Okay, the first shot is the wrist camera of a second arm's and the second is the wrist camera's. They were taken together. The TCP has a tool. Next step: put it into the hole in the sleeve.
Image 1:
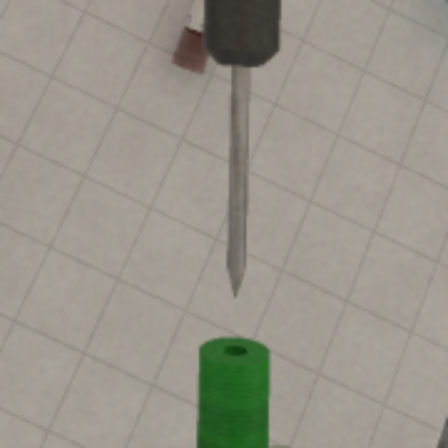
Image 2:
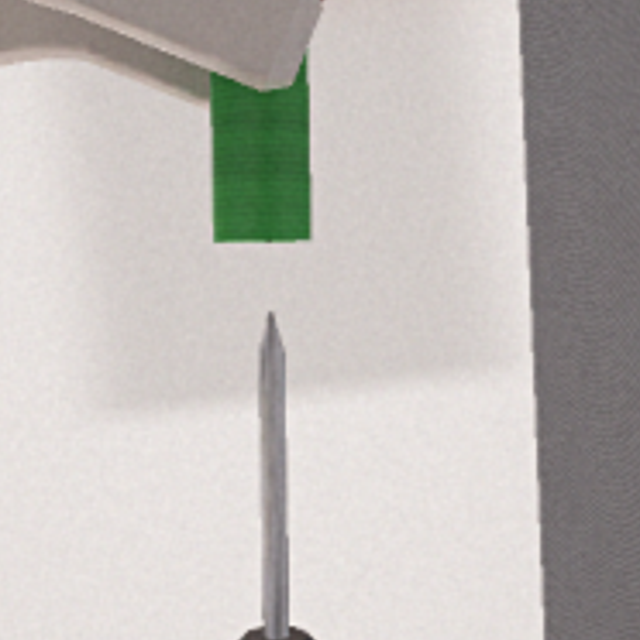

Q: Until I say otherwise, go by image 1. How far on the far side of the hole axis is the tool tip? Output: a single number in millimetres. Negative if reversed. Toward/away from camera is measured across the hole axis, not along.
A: 0.6
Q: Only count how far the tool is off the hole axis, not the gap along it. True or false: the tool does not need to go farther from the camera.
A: True
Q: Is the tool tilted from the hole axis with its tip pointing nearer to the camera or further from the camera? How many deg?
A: 0 degrees
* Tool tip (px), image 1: (235, 296)
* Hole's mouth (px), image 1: (234, 350)
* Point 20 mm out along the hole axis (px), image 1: (238, 179)
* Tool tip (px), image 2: (270, 311)
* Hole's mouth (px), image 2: (262, 241)
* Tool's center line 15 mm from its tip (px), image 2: (273, 486)
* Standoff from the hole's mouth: 6.1 mm
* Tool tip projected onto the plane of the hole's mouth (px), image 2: (269, 241)
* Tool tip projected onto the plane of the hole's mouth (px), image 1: (234, 348)
